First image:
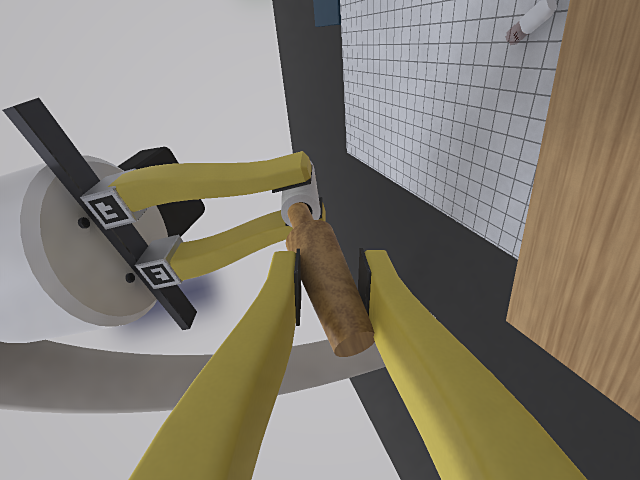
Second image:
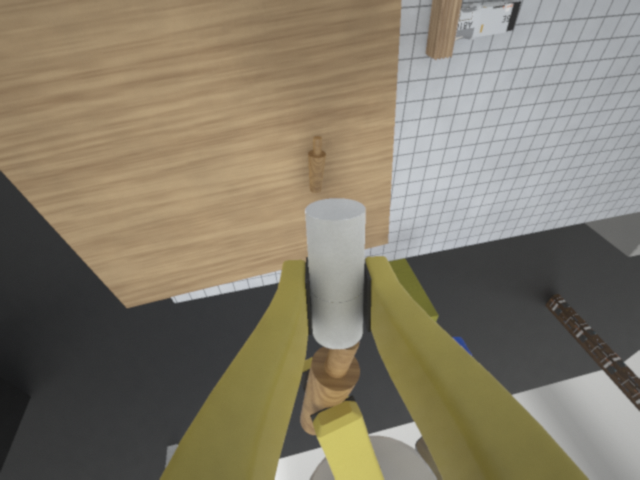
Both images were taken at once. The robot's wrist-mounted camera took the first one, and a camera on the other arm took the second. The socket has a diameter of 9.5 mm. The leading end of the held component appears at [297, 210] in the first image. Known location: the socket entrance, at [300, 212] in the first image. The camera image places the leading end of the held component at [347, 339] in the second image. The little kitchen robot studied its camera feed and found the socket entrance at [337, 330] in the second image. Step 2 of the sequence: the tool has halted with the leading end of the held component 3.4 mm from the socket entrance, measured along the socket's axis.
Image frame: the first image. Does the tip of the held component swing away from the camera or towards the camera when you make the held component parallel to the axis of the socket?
away
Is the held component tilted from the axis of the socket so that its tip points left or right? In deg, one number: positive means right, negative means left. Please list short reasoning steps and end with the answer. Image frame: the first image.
Tip at [297, 210]
50 mm back along its center line: [343, 315]
If it were straight, that would be at [301, 303]
The difference has a component of 42.6 px right
At about 3.55 px/mm, that's 42.6 / 3.55 = 12.0 mm
Its tail end leans asin(12.0 / 50) = 14° that way, so its tip points left
So: -14
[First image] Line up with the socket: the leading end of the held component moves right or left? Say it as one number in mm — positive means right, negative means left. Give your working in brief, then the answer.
Tip at [297, 210], socket at [300, 212]
Gap along the axis ≈ 3.4 mm
Pushed straight in, it lands at [297, 206]
Its miss has a component of 3.2 px left
Scale that way ≈ 2.46 px/mm
Offset = 3.2 / 2.46 = 1.3 mm
So: 1.3
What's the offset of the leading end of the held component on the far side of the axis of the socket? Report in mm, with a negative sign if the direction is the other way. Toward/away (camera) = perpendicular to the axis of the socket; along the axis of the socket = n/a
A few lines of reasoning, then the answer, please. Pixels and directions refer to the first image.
The first image: tip at [297, 210], socket at [300, 212]
The second image: tip at [347, 339], socket at [337, 330]
Let g be the gap along the axis, d the offset away from the first image's camera, and s the offset to the right in the first image
s ≈ -1.3 mm
In the first image it looks -0.7 mm out along the axis: 0.5 g + 0.87 d + 0.01 s = -0.7
In the second image it looks 2.8 mm out along the axis: 0.74 g + 0.22 d - 0.64 s = 2.8
Solving: g = 3.5 mm, d = -2.8 mm
So: -2.8
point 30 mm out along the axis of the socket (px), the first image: [303, 257]
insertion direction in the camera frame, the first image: [-0.07, -0.57, 0.82]
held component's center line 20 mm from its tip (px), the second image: [333, 371]
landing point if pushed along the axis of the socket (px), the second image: [347, 331]
